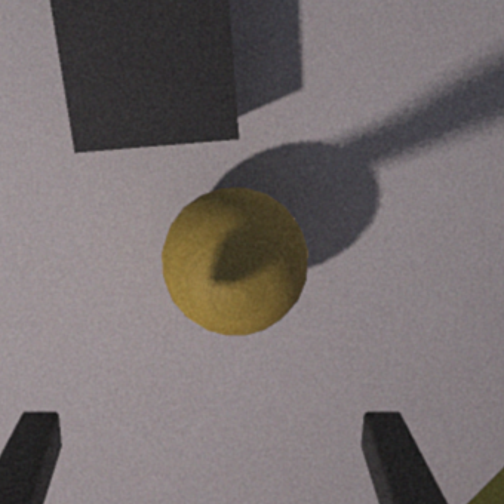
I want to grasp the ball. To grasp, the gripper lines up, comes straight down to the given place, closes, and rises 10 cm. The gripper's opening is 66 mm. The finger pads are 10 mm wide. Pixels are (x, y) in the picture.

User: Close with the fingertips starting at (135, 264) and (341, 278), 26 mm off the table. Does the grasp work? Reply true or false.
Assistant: true
